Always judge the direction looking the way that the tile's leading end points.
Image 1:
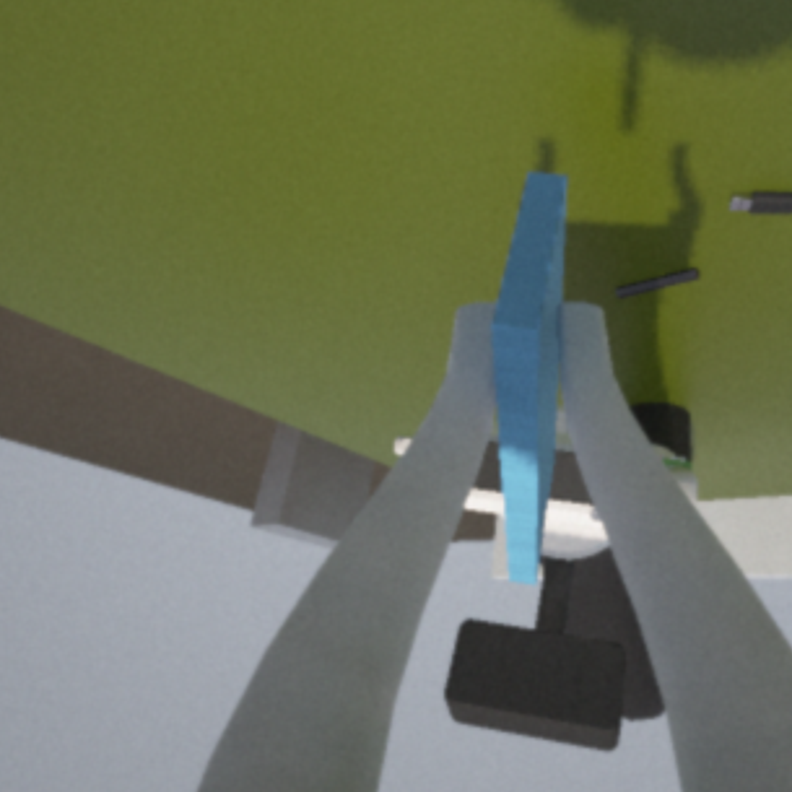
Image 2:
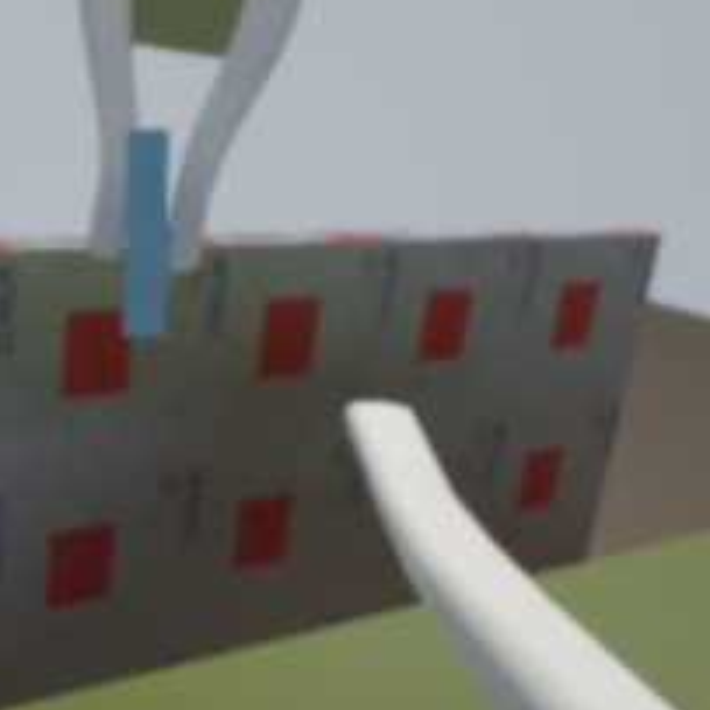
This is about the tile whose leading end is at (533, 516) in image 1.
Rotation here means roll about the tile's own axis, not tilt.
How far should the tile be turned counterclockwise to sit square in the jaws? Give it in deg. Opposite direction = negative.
+9

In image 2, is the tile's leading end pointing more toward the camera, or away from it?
toward

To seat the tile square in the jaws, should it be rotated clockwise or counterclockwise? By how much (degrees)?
9° counterclockwise

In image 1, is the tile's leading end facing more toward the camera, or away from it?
away
